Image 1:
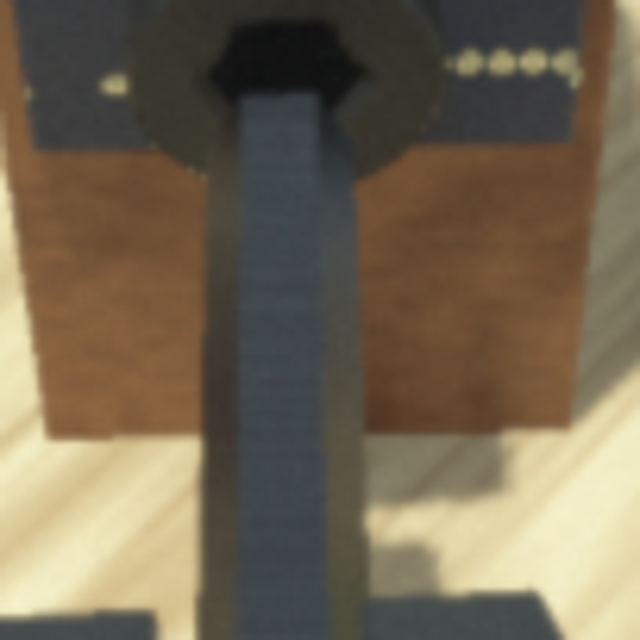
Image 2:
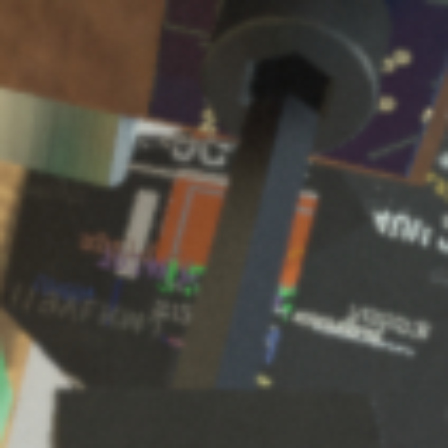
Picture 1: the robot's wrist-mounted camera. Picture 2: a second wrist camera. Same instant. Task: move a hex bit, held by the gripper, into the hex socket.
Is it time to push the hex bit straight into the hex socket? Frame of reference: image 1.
Yes. It's lined up and straight, so push it straight in.
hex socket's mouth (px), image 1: [284, 84]
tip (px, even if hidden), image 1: [280, 137]
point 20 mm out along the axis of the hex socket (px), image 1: [286, 356]
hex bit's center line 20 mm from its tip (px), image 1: [282, 422]
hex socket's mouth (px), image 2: [286, 91]
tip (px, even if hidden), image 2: [281, 119]
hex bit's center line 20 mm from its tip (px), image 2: [243, 269]
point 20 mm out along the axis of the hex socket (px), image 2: [249, 235]
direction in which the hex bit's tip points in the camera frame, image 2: [0.27, -0.76, 0.59]
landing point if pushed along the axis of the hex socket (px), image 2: [288, 89]
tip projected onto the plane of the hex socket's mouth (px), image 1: [280, 82]
